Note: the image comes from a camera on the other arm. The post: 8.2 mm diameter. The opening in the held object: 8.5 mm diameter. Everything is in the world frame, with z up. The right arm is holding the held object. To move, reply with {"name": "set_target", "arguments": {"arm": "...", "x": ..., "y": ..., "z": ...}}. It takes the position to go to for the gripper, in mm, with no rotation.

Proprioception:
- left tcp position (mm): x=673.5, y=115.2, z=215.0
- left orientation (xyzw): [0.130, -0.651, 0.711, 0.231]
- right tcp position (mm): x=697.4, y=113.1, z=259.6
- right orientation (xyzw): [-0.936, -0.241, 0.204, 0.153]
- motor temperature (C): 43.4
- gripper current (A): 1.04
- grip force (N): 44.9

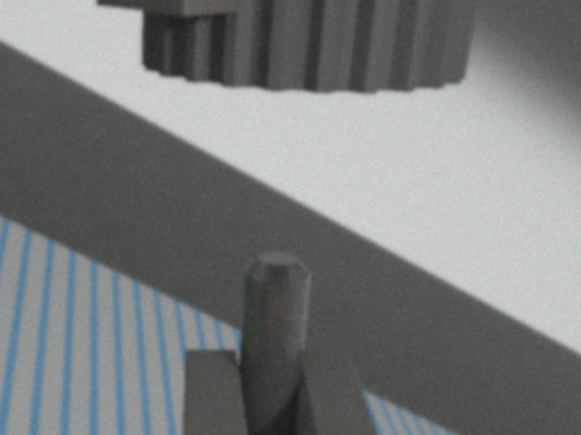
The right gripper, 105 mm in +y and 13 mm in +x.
{"name": "set_target", "arguments": {"arm": "right", "x": 710.4, "y": 218.1, "z": 259.6}}
